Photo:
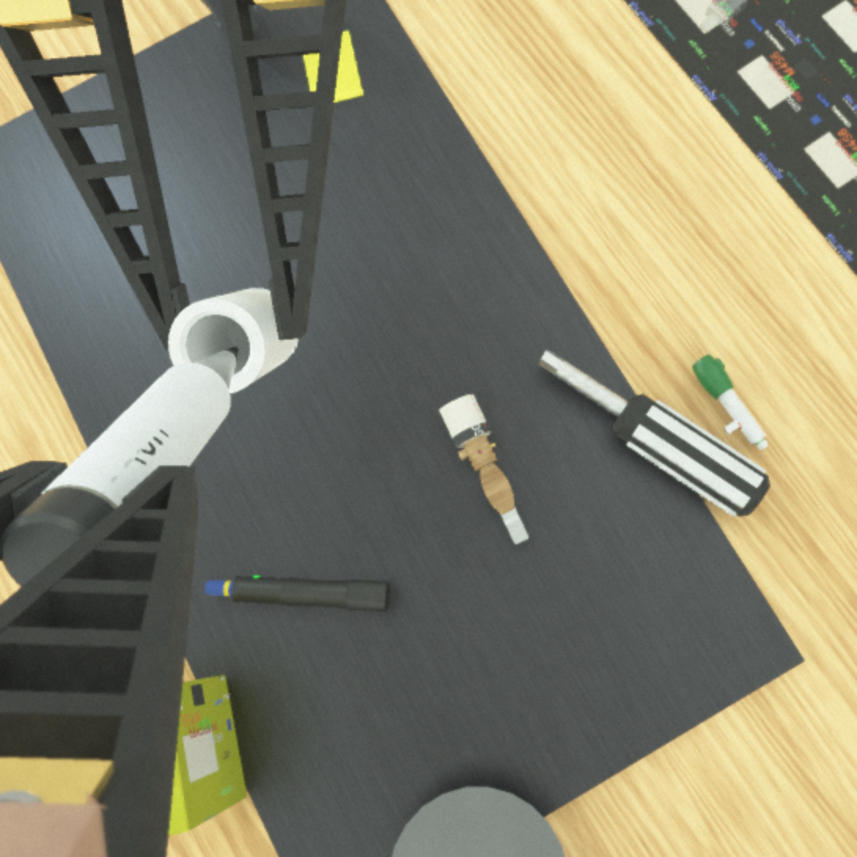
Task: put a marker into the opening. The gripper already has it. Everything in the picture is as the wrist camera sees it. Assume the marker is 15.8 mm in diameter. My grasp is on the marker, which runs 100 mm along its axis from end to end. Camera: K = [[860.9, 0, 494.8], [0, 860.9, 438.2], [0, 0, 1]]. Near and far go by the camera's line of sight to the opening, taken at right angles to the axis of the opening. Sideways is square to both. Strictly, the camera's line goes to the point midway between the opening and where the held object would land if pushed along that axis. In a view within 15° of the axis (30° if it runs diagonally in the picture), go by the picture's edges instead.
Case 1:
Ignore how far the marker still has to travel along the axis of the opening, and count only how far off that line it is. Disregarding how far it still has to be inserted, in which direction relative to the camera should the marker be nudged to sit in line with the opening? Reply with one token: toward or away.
away
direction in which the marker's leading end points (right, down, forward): [0.00, -0.41, 0.91]
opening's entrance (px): (216, 347)

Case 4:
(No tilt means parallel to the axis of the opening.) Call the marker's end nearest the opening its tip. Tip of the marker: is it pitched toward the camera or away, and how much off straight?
Toward, 5°

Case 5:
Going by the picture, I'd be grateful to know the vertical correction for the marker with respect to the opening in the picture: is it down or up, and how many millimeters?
Up, 2.4 mm

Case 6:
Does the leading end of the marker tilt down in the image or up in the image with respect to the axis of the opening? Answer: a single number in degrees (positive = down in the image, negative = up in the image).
-10

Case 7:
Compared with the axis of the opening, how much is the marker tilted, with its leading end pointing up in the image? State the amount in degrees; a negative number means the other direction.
+10

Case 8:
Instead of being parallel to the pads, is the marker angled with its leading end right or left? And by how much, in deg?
0°
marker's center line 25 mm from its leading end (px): (205, 383)
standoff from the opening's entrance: 0.3 mm
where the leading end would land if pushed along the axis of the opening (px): (235, 349)
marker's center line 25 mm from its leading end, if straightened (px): (204, 364)
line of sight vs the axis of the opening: 19°
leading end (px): (235, 349)
